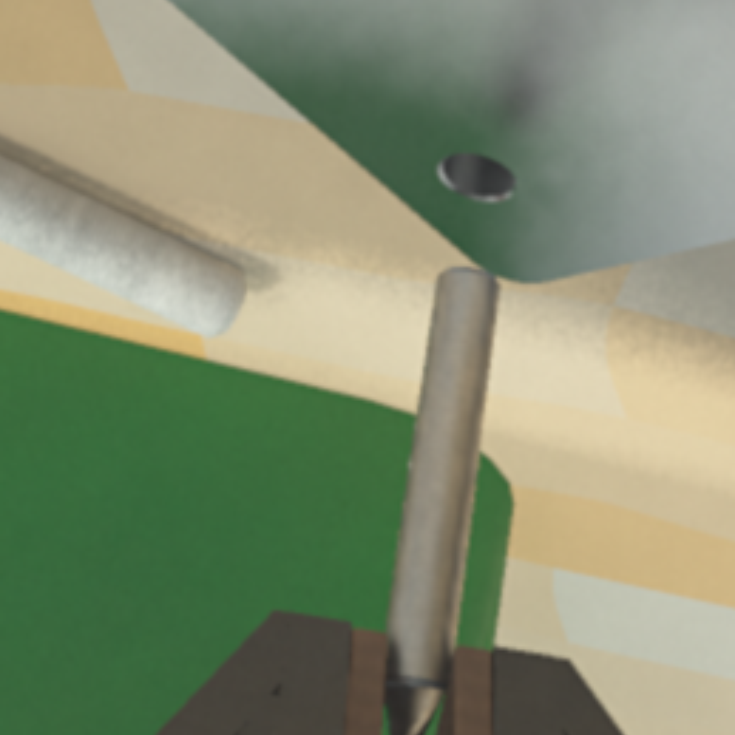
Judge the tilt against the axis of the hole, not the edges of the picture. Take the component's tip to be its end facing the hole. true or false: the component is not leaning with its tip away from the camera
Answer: true
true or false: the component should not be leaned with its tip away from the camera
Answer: false
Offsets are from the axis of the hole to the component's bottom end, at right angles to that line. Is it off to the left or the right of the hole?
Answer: right
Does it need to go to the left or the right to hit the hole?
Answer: left
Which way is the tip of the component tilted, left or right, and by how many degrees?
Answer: Left, 7 degrees
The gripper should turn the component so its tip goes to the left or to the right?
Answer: So the tip goes to the right.
